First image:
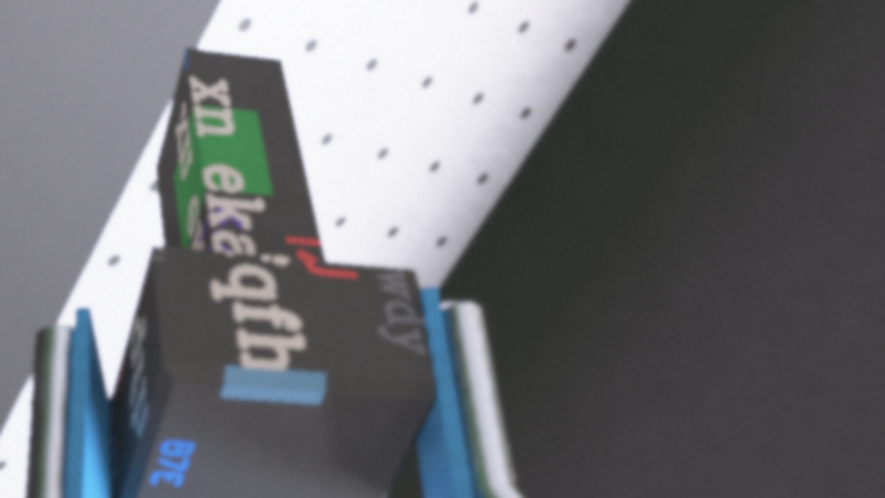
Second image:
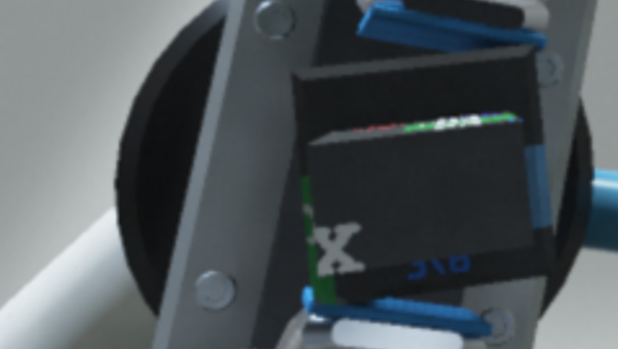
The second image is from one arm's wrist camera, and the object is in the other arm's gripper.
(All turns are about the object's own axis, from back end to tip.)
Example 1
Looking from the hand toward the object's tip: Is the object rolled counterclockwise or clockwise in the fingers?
Clockwise
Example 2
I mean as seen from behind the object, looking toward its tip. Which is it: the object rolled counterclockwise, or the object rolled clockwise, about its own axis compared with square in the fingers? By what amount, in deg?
Clockwise, 16 degrees
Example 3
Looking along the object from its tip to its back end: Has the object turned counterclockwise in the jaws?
Yes
